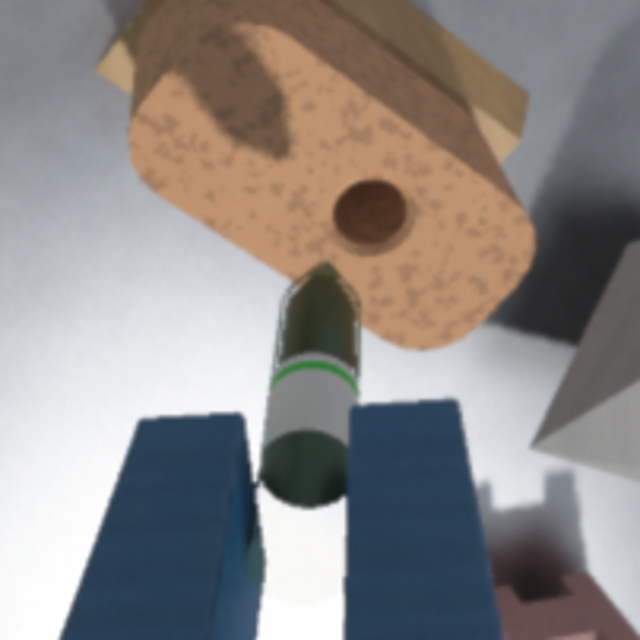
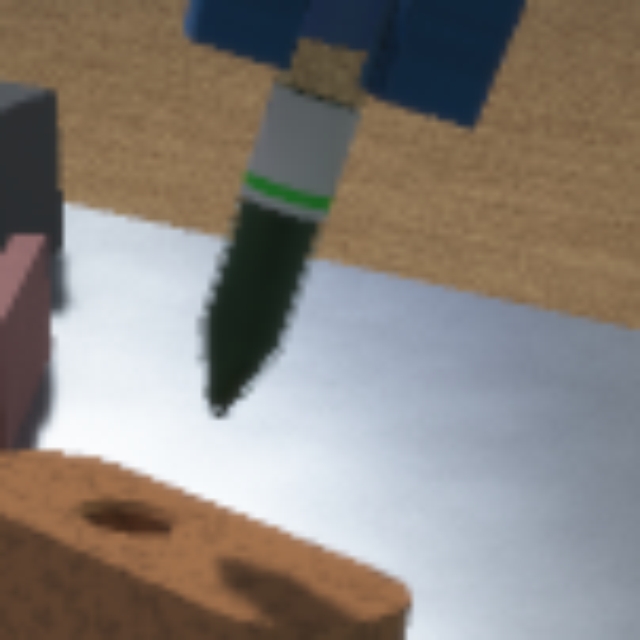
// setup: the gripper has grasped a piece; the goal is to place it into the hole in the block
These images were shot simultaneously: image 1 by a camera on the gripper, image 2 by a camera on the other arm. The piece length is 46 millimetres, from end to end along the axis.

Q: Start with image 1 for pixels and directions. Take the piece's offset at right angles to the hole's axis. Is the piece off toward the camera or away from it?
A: toward

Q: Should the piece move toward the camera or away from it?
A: away

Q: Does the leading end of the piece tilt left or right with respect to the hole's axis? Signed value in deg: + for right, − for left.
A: 9.0

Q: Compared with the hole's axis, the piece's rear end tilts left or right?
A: Left
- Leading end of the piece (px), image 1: [324, 269]
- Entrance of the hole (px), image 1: [371, 216]
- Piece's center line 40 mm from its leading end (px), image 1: [304, 513]
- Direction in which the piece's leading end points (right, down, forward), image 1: [0.01, -0.38, 0.92]
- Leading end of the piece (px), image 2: [215, 414]
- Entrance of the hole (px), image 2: [129, 516]
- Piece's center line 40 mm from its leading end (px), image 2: [335, 43]
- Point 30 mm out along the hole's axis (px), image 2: [167, 244]
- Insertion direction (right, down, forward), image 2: [-0.14, 0.94, 0.32]
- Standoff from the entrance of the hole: 13 mm
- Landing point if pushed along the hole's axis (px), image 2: [198, 528]
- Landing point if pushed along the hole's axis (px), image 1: [313, 217]
